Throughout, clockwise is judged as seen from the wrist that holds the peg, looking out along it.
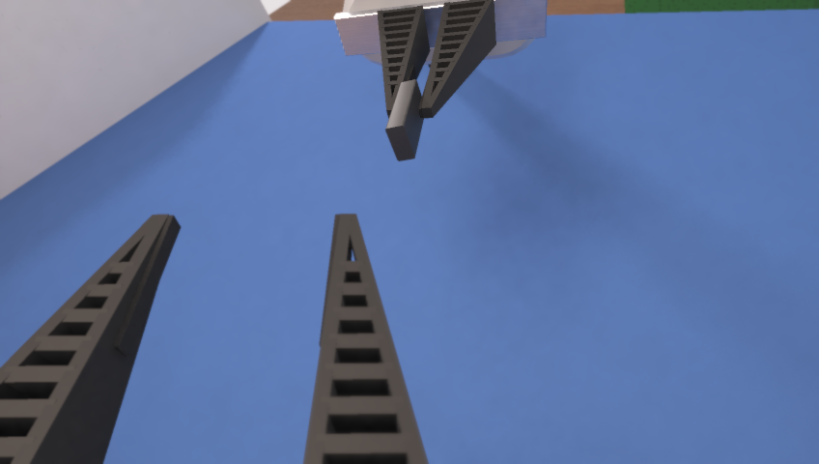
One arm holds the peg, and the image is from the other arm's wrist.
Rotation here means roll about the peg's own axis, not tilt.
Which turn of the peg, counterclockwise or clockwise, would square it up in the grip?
counterclockwise
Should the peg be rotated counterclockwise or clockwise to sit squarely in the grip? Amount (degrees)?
7 deg counterclockwise
